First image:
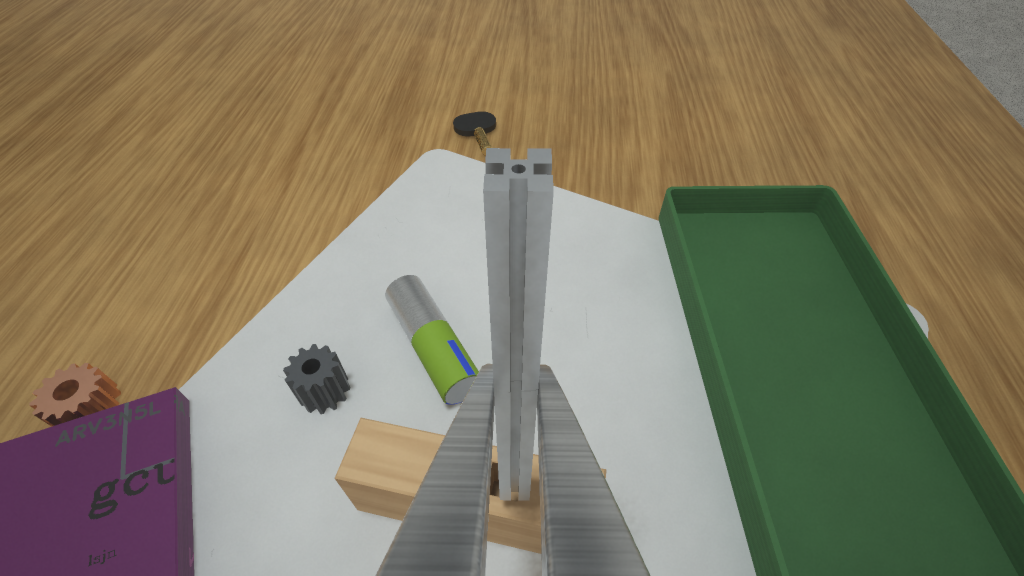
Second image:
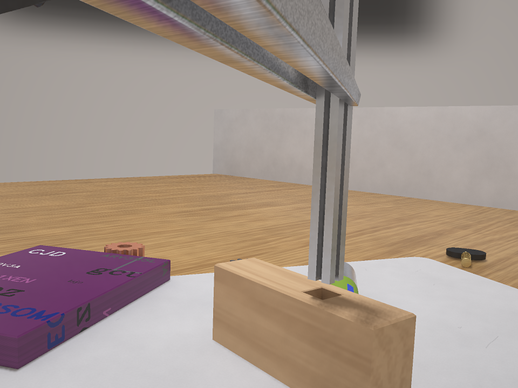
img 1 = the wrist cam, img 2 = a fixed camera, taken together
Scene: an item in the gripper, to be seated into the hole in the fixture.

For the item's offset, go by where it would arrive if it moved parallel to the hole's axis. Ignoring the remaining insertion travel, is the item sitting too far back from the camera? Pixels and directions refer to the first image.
No.
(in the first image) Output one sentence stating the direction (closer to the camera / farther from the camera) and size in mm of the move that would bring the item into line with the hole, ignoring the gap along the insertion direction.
Move it 4 mm farther from the camera.
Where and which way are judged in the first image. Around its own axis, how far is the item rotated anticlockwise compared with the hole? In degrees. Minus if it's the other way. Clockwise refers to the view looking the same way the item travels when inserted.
11
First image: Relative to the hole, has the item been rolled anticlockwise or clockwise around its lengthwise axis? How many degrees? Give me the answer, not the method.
anticlockwise, 11°
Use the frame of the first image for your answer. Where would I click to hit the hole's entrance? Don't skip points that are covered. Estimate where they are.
[504, 480]
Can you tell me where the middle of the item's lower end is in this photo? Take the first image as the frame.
[514, 485]
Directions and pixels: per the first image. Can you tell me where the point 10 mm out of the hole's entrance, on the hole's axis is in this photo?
[504, 470]
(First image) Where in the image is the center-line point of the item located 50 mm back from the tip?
[515, 421]
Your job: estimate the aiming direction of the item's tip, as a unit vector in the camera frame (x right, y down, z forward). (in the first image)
[0.00, 0.64, 0.77]
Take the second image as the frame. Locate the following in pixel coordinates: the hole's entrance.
[322, 292]
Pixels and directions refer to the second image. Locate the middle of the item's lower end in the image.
[325, 279]
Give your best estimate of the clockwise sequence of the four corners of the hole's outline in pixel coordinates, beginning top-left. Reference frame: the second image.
[301, 291], [322, 286], [343, 294], [322, 299]
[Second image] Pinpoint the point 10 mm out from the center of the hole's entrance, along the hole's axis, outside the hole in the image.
[323, 268]
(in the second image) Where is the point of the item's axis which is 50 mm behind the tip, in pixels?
[332, 150]
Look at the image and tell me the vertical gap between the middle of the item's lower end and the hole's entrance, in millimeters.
7 mm
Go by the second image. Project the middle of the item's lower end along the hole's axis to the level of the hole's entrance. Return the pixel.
[324, 297]
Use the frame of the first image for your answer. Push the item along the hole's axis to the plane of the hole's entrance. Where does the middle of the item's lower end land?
[514, 492]
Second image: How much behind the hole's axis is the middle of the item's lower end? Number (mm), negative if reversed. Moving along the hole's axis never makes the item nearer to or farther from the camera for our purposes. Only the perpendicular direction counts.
-5
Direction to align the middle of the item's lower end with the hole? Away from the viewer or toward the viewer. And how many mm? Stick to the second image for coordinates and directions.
away, 5 mm
